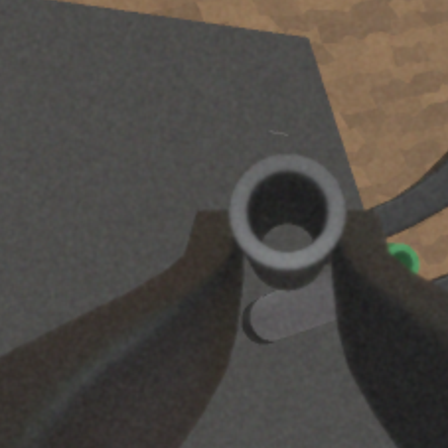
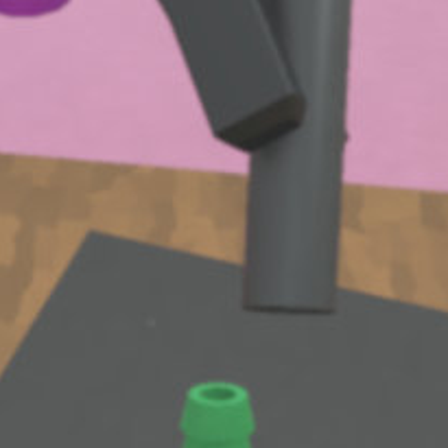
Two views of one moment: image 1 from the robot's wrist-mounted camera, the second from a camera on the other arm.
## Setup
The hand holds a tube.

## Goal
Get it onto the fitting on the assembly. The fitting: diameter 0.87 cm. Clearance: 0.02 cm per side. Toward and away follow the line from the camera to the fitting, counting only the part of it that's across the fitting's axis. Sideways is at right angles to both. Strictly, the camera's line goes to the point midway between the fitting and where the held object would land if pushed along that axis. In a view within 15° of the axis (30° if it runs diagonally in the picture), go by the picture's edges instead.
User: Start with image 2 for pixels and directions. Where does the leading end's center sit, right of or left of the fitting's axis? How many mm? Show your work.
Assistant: Leading end at (288, 311), fitting at (217, 393)
Gap along the axis ≈ 3.8 mm
Pushed straight on, it lands at (287, 339)
Its miss has a component of 67.1 px right
Scale that way ≈ 8.01 px/mm
Offset = 67.1 / 8.01 = 8.4 mm
Answer: Right, 8.4 mm
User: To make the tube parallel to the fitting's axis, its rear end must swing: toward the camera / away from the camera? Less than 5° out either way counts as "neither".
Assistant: Toward
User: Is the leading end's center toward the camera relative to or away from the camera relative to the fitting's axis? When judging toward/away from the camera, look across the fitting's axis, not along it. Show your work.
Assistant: Image 2: leading end at (288, 311), fitting at (217, 393)
Image 1: leading end at (287, 251), fitting at (402, 262)
Let g be the gap along the axis, d the offset away from image 2's camera, and s the offset to the right in image 2
s ≈ 8.4 mm
In image 2 it looks 11.1 mm out along the axis: 0.93 g + 0.37 d - 0.01 s = 11.1
In image 1 it looks -16.4 mm out along the axis: 0.47 g - 0.88 d + 0.02 s = -16.4
Solving: g = 3.7 mm, d = 20.8 mm
Answer: Away
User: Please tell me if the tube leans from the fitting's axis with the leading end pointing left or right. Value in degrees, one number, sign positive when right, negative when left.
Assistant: -1
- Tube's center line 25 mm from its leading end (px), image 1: (287, 236)
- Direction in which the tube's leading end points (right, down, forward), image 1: [-0.04, 0.18, 0.98]
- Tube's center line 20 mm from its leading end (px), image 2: (296, 159)
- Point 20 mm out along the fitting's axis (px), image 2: (221, 222)
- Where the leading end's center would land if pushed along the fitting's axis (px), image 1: (280, 256)
